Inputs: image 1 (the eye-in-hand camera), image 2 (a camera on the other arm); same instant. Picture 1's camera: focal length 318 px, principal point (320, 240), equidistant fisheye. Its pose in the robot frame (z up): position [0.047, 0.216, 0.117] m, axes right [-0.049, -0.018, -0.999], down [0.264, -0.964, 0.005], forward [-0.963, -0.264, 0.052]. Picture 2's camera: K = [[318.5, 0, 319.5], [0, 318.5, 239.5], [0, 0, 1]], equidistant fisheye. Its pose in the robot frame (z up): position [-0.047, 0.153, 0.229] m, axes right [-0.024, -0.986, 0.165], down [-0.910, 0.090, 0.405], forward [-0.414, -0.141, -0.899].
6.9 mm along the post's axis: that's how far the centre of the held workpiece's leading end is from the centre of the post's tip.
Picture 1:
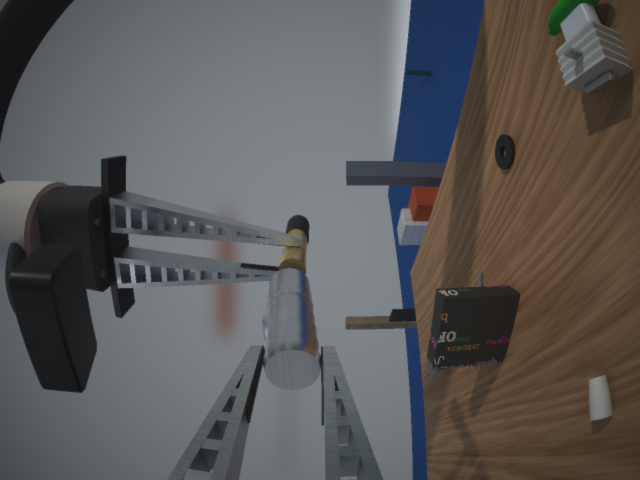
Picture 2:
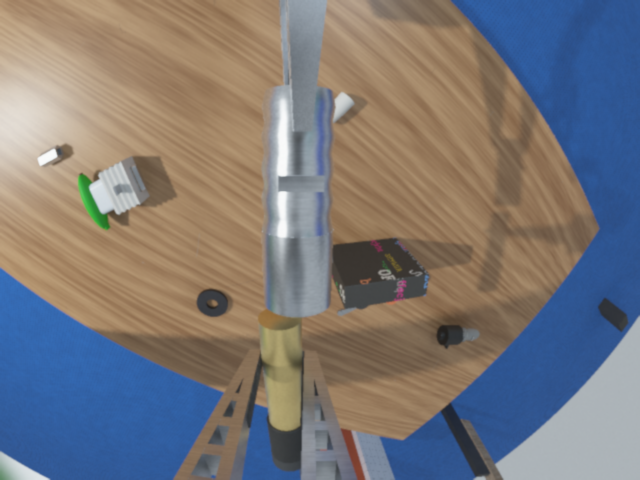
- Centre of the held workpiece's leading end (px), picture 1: (289, 286)
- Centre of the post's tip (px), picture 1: (292, 271)
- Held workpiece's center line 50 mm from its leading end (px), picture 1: (291, 343)
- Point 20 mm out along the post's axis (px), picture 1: (290, 287)
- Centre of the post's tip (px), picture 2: (279, 317)
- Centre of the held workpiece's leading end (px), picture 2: (297, 301)
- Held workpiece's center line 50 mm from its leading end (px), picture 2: (298, 145)
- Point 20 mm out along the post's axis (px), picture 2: (277, 264)
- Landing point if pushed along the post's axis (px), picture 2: (297, 318)
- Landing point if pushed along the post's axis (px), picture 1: (290, 281)

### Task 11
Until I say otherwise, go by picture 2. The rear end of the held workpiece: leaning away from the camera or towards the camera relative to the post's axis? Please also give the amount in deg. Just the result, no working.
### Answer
Away, 4.3°

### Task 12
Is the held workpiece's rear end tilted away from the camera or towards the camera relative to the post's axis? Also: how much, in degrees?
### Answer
Away, 4.3°

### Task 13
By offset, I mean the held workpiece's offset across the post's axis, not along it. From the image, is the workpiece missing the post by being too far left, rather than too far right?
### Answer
No

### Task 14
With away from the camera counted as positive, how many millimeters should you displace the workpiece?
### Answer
1.1 mm
